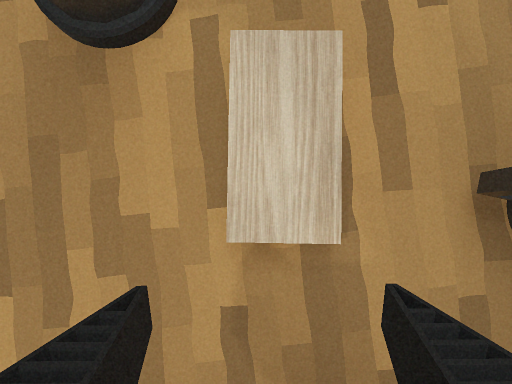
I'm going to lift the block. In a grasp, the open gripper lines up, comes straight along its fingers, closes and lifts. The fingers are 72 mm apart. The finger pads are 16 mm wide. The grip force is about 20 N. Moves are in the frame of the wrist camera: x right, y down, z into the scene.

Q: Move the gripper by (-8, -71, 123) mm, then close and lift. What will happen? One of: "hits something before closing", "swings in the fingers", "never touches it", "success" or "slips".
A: hits something before closing

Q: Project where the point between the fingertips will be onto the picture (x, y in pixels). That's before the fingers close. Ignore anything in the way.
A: (247, 131)
